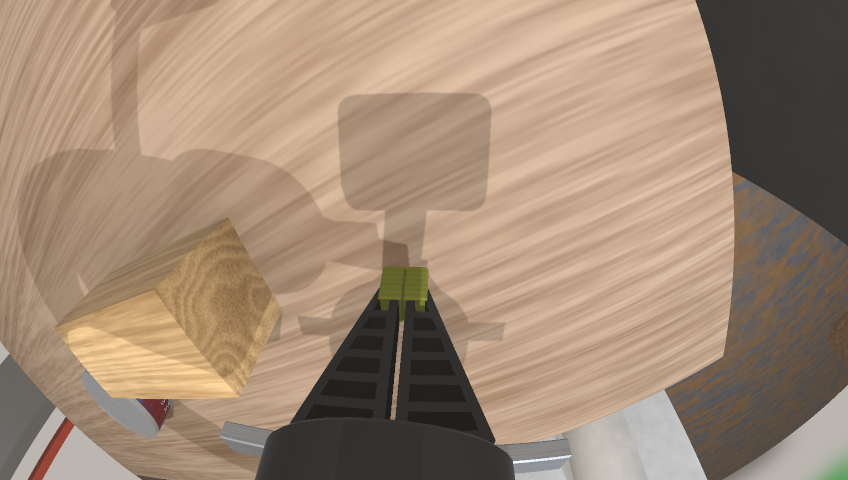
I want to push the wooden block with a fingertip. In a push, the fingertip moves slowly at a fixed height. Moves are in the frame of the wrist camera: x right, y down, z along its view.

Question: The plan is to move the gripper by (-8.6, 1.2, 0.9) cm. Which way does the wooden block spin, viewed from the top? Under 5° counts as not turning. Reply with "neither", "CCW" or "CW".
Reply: neither

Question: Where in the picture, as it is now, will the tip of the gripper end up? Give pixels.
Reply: (235, 297)

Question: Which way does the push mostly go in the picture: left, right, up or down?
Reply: left

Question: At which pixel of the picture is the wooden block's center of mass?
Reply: (154, 321)
